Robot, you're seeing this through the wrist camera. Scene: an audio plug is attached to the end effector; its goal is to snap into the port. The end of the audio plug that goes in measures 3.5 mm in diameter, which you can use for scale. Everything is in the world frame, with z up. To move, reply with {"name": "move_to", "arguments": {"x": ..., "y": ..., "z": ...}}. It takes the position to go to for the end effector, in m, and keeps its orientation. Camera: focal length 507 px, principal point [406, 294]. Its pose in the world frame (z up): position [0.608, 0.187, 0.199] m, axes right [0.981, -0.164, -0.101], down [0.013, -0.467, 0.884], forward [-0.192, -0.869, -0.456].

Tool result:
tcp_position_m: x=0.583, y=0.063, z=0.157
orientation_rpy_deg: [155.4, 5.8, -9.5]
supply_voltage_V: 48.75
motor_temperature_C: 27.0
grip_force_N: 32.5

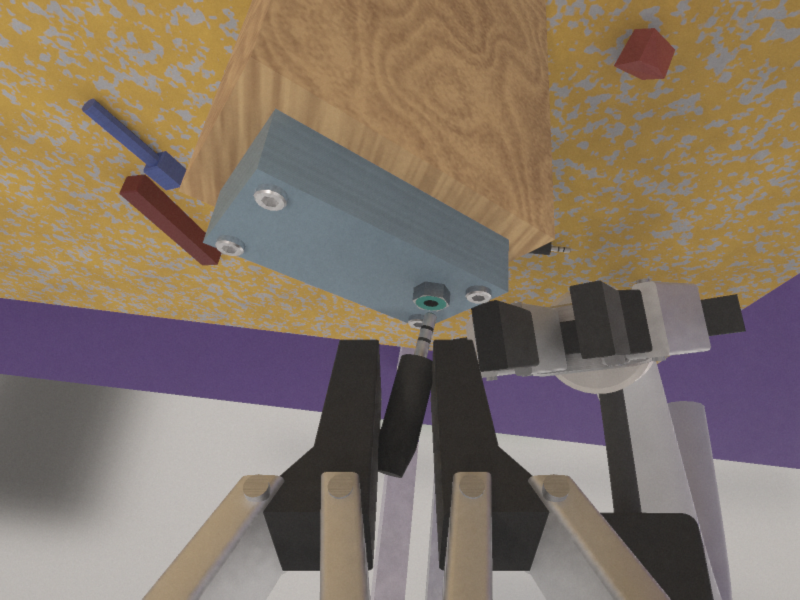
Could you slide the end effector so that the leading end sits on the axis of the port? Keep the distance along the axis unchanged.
{"name": "move_to", "arguments": {"x": 0.583, "y": 0.067, "z": 0.157}}
